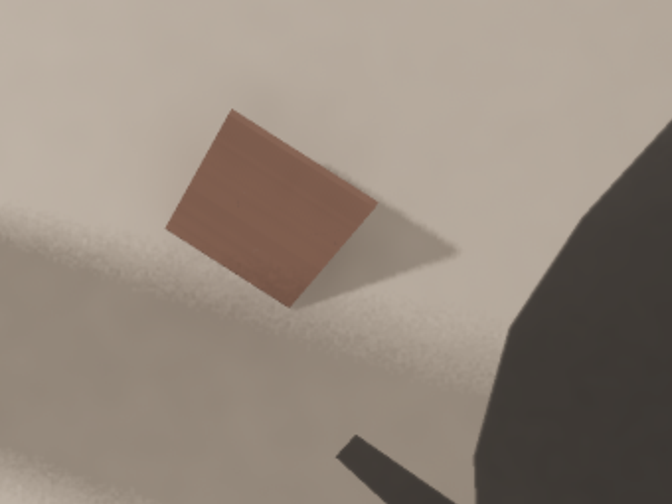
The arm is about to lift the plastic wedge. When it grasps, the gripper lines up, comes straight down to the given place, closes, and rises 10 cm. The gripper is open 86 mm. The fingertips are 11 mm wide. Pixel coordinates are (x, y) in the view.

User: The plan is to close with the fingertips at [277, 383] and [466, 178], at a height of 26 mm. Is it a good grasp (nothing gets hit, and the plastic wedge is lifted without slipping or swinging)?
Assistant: No.
